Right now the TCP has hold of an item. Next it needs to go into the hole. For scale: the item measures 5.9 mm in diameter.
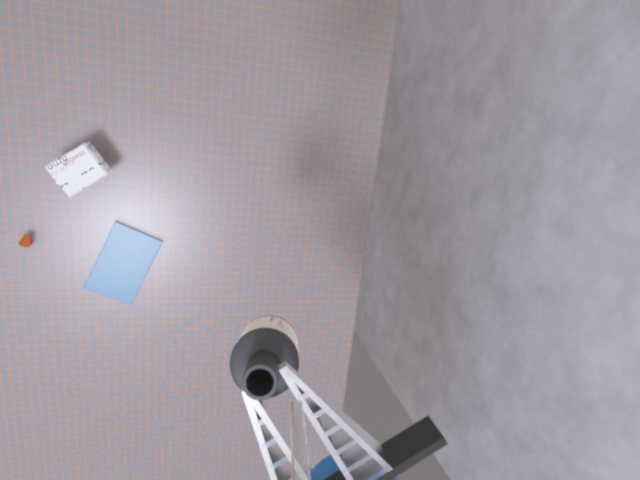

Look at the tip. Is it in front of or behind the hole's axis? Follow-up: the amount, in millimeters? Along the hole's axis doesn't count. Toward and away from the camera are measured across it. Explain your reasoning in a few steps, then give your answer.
Tip at [296, 405], hole at [259, 382]
Gap along the axis ≈ 0.2 mm
Pushed straight in, it lands at [296, 405]
Its miss has a component of 20.3 px away from the viewer
Scale that way ≈ 2.2 px/mm
Offset = 20.3 / 2.2 = 9.2 mm
Answer: behind, 9.2 mm

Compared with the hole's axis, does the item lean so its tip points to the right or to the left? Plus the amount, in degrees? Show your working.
Tip at [296, 405]
50 mm back along its center line: [299, 456]
If it were straight, that would be at [298, 457]
The difference has a component of 1.1 px to the right
At about 2.9 px/mm, that's 1.1 / 2.9 = 0.4 mm
Its back end leans asin(0.4 / 50) = 0° that way
Answer: 0°

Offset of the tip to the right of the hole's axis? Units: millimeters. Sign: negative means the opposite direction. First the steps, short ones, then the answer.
Tip at [296, 405], hole at [259, 382]
Gap along the axis ≈ 0.2 mm
Pushed straight in, it lands at [296, 405]
Its miss has a component of 38.6 px to the right
Scale that way ≈ 2.18 px/mm
Offset = 38.6 / 2.18 = 17.7 mm
Answer: 17.7

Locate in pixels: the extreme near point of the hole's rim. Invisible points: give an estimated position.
[261, 368]

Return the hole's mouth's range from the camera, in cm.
20.8 cm

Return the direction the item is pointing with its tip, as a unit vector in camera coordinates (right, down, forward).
[-0.08, 0.04, 1.00]

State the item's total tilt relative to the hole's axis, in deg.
1°
